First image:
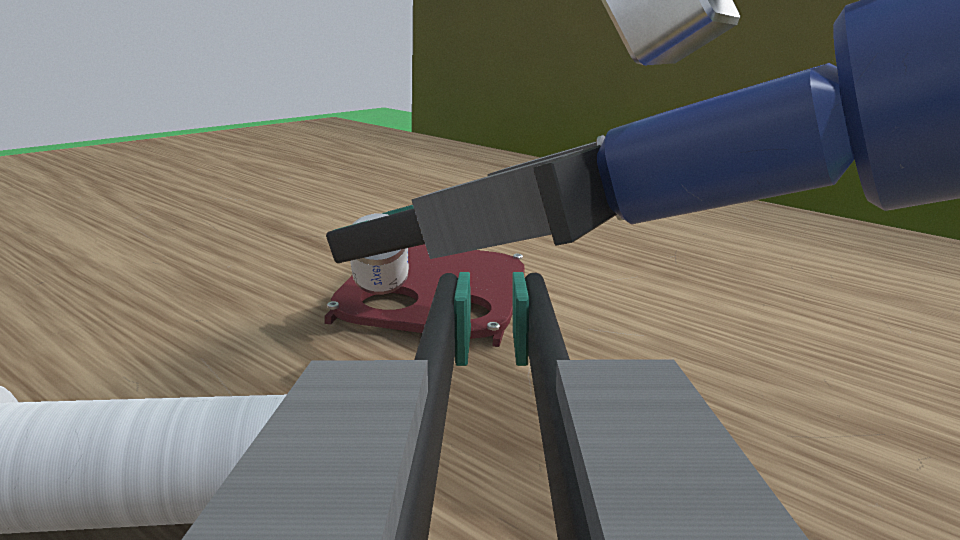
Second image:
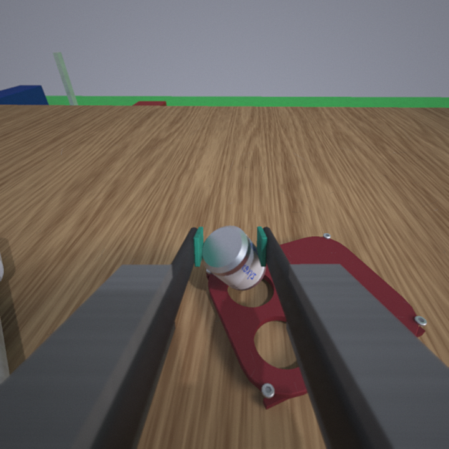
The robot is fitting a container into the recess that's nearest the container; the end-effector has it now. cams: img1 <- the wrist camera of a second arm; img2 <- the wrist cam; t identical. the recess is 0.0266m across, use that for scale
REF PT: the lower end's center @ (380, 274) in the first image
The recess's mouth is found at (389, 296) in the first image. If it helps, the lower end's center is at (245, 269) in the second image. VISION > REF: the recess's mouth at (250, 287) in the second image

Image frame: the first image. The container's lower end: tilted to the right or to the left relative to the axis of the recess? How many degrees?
3° right

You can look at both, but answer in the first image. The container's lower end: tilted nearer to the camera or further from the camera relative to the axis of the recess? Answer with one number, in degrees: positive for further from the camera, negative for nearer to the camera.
31

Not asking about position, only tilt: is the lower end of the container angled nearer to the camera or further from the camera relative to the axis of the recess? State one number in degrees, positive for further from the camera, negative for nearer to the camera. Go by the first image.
31
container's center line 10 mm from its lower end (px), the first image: (379, 260)
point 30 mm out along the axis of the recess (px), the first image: (389, 235)
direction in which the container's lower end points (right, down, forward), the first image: [-0.07, 0.59, 0.80]
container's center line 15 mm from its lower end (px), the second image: (234, 258)
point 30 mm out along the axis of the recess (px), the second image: (253, 248)
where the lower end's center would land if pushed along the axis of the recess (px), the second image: (245, 283)
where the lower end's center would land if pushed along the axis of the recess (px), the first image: (381, 297)
